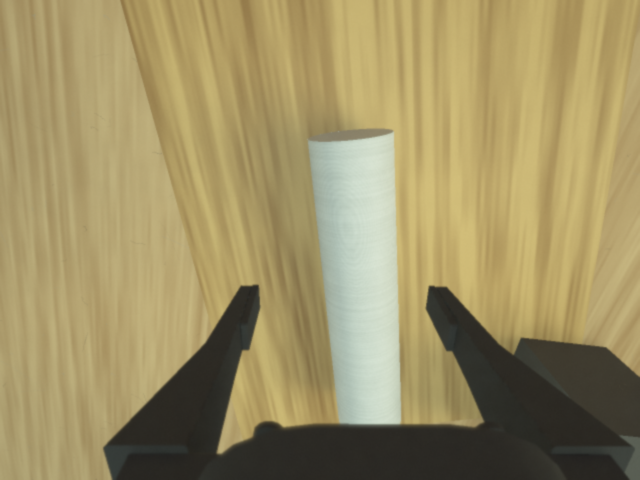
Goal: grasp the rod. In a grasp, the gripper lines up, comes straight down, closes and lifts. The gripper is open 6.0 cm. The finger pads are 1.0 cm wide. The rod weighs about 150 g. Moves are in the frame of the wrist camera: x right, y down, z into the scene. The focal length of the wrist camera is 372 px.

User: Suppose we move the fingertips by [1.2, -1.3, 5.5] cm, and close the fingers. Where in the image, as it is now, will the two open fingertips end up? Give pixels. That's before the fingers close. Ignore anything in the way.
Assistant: [300, 253] and [418, 254]

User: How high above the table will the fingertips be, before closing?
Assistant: 1.1 cm

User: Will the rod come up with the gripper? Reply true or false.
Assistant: true

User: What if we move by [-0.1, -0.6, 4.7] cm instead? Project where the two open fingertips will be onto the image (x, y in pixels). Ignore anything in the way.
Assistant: [273, 269] and [396, 270]

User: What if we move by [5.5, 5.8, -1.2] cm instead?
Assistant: [422, 478] and [603, 478]
